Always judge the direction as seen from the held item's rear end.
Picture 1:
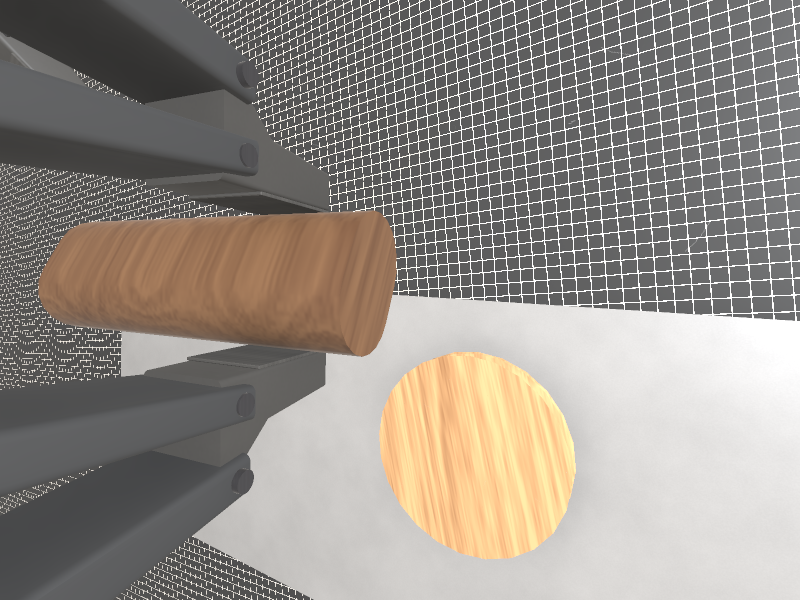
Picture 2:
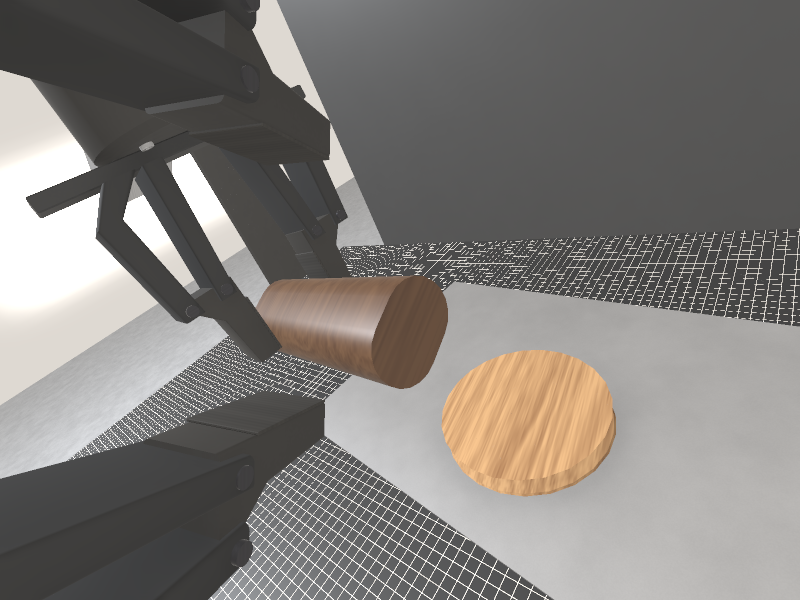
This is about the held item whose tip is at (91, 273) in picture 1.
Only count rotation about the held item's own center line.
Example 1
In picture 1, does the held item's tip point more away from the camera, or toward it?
Away

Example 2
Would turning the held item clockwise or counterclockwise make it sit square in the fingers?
Counterclockwise

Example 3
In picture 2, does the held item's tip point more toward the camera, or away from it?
Toward

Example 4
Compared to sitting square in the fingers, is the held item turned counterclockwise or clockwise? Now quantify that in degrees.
Clockwise, 27.3°
